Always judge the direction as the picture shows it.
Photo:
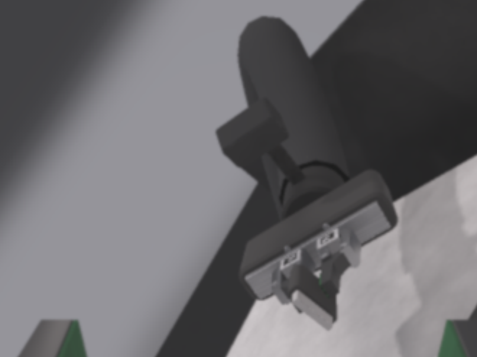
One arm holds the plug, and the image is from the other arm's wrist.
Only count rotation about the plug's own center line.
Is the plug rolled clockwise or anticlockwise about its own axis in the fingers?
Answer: Anticlockwise
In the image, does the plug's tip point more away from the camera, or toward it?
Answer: Toward
